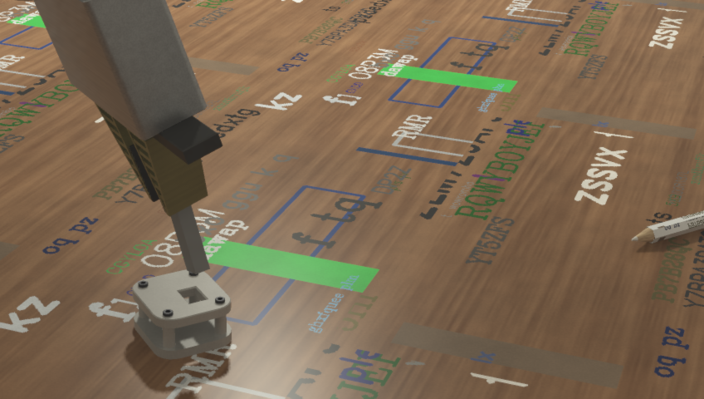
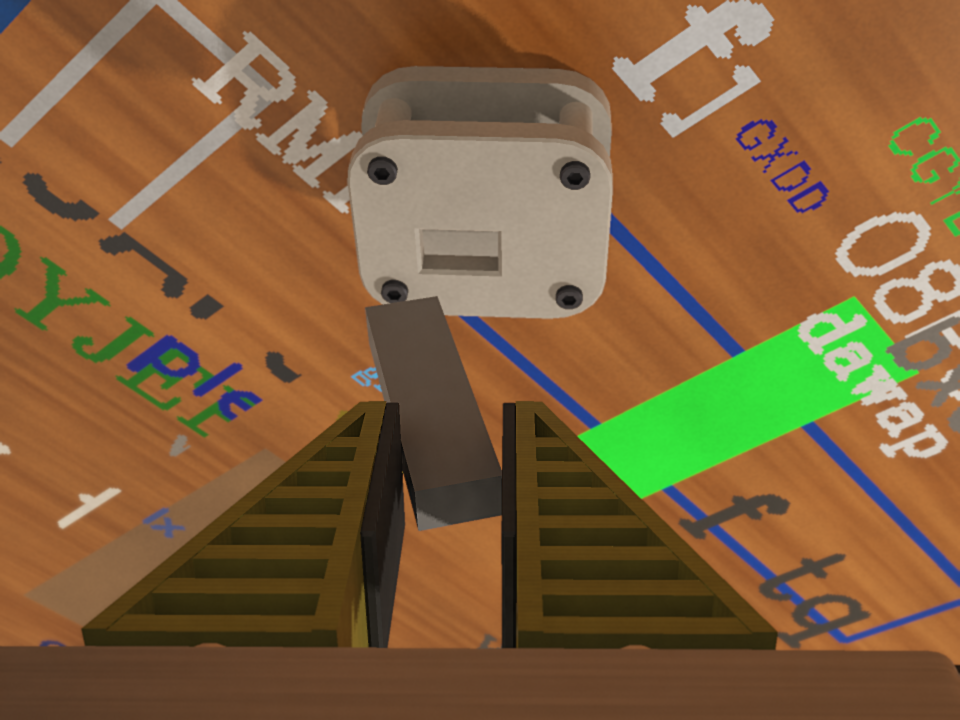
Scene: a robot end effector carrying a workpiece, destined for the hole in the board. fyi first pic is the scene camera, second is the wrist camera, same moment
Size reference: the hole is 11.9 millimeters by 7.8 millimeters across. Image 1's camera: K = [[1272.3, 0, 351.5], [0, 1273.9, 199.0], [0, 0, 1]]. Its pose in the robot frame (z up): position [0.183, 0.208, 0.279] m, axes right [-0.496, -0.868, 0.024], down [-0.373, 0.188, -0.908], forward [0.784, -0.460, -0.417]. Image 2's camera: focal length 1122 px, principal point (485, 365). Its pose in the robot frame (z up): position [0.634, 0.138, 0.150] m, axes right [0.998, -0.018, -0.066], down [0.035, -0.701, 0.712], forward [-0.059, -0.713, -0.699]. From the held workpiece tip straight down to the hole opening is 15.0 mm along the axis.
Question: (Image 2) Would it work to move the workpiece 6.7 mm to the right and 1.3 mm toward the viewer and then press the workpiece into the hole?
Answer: Not yet. Tilt the workpiece's tail end 15.5° to the left and 11.6° away from the viewer, pivoting on its leading end. Then make that move, and push it straight in.
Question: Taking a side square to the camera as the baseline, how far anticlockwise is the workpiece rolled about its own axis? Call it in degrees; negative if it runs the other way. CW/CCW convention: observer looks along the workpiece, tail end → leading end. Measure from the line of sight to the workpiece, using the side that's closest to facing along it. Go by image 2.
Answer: -10.1
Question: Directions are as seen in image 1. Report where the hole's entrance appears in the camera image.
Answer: (192, 294)
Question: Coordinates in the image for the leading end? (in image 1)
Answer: (198, 269)
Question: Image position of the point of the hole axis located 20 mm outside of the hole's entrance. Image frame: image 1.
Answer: (191, 252)
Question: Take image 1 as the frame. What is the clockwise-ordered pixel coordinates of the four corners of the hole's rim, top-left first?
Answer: (178, 290), (195, 286), (206, 298), (189, 303)
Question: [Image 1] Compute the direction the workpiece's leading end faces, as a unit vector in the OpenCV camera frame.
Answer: [0.25, 0.94, 0.23]
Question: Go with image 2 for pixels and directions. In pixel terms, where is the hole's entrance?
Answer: (458, 252)
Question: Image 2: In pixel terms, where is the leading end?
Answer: (403, 320)
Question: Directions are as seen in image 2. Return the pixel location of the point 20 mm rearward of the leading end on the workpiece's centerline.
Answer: (429, 404)
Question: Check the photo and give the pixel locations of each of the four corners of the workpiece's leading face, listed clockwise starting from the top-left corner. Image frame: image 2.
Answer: (364, 307), (437, 295), (439, 332), (369, 343)
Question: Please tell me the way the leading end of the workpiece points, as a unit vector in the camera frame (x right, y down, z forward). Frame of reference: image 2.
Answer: [-0.23, -0.58, 0.78]
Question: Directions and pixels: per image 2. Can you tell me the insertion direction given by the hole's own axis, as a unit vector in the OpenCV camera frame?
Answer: [0.07, -0.71, 0.70]
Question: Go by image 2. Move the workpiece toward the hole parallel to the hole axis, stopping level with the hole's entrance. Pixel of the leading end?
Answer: (414, 252)
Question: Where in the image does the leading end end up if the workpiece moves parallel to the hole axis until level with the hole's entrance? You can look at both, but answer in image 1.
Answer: (199, 301)
